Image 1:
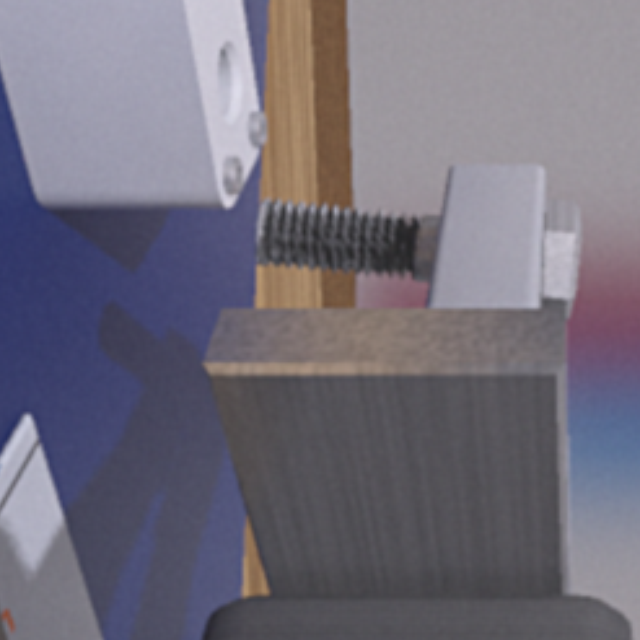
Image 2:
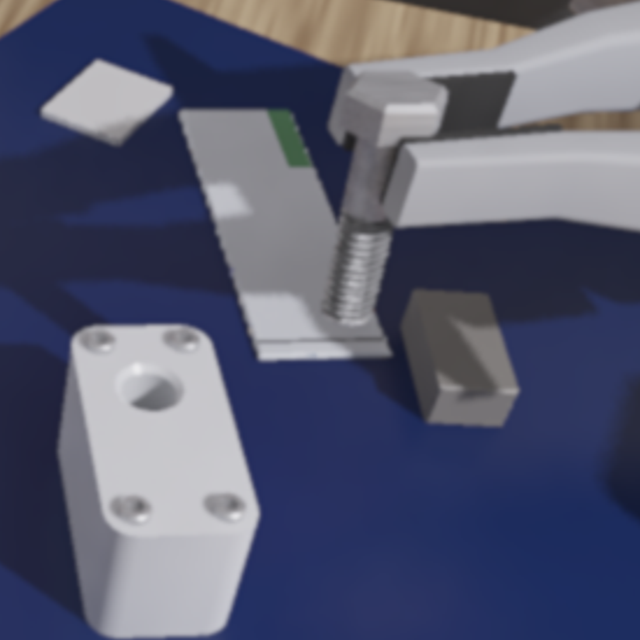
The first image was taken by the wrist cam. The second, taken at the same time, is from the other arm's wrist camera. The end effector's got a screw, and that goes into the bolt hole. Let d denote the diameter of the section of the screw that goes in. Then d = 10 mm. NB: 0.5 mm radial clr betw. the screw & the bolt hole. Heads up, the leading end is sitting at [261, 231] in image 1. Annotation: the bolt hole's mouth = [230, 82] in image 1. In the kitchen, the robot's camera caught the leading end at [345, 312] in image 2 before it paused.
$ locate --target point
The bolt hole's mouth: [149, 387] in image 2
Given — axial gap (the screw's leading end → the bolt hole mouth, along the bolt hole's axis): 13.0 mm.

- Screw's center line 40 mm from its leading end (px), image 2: [392, 112]
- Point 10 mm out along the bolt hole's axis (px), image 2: [157, 347]
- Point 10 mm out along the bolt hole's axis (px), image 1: [290, 82]
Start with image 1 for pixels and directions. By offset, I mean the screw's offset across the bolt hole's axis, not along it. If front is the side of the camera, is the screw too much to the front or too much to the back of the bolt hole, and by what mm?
Too much to the front, 30 mm.
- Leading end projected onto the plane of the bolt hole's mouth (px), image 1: [169, 231]
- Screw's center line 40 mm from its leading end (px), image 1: [544, 260]
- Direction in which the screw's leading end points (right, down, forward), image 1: [-0.99, -0.11, -0.09]
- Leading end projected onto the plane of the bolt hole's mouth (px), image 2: [329, 363]
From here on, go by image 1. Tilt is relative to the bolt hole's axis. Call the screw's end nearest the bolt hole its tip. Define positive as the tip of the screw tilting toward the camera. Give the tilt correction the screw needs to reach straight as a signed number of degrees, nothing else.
-4
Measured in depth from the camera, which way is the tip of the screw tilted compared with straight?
Toward the camera
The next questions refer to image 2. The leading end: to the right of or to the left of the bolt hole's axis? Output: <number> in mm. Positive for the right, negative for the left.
33
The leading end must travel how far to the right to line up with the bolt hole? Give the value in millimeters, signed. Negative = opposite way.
-33
